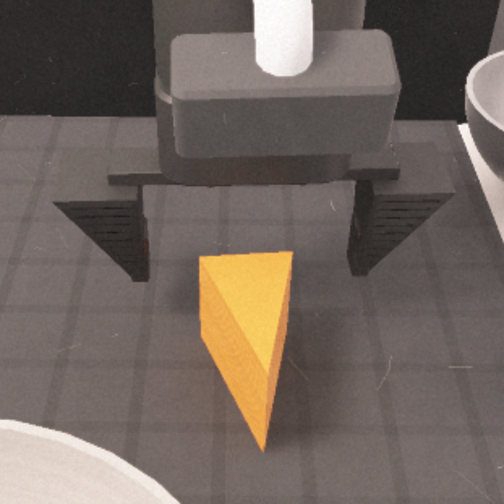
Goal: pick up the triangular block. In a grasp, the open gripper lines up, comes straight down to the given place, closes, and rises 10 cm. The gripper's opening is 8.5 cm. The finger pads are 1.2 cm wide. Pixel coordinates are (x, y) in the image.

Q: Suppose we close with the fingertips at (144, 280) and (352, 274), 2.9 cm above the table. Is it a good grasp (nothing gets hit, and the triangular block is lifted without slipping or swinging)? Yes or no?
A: Yes
